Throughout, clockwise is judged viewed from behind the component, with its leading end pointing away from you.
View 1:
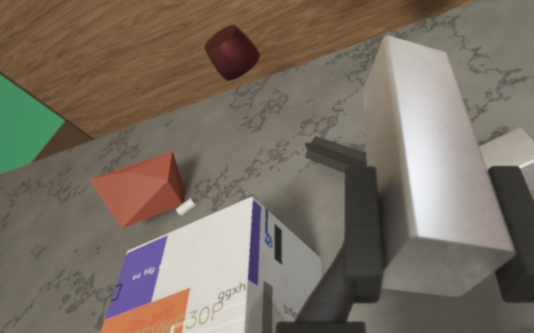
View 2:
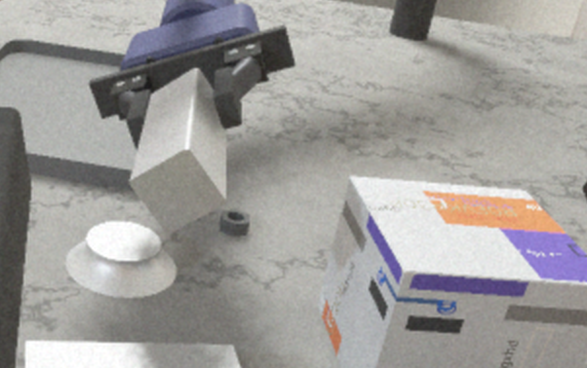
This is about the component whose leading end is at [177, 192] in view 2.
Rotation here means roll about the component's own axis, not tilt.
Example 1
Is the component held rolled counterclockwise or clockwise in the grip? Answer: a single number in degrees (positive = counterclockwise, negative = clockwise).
-16

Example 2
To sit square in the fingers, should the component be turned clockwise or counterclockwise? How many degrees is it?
Counterclockwise, 16°

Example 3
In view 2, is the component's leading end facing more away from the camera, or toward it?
Toward
